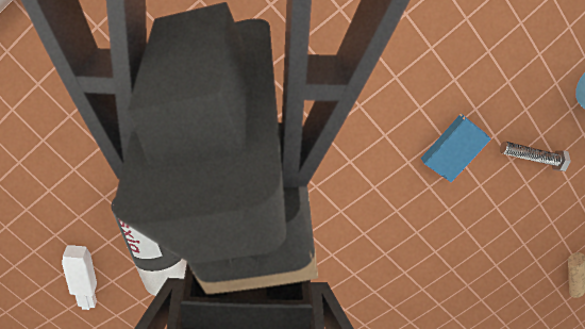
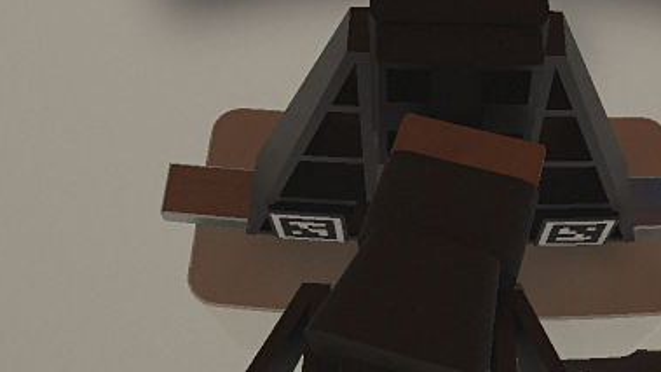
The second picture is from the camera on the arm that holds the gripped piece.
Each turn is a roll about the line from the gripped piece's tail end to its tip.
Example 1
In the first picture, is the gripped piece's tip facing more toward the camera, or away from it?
Away
